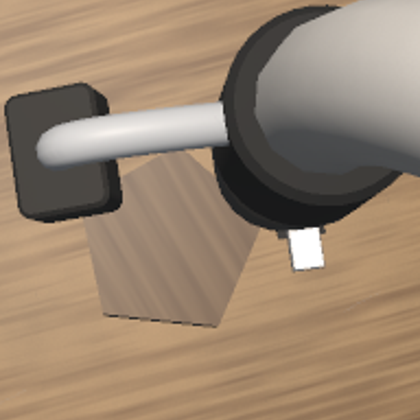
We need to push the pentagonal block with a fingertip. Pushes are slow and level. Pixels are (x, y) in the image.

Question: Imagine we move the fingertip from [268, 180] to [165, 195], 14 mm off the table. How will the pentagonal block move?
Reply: It slides, and turns counterclockwise by about 25° (seen from above).
